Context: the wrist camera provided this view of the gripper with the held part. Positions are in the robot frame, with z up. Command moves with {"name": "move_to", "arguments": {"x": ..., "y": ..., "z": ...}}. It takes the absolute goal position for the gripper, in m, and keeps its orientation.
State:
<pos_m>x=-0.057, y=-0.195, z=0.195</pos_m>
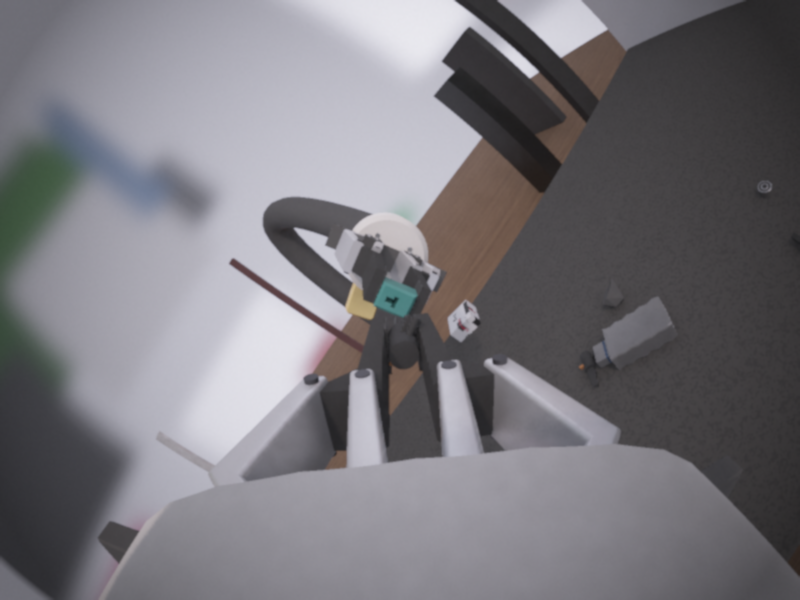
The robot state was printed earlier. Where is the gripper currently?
x=-0.057, y=-0.195, z=0.195
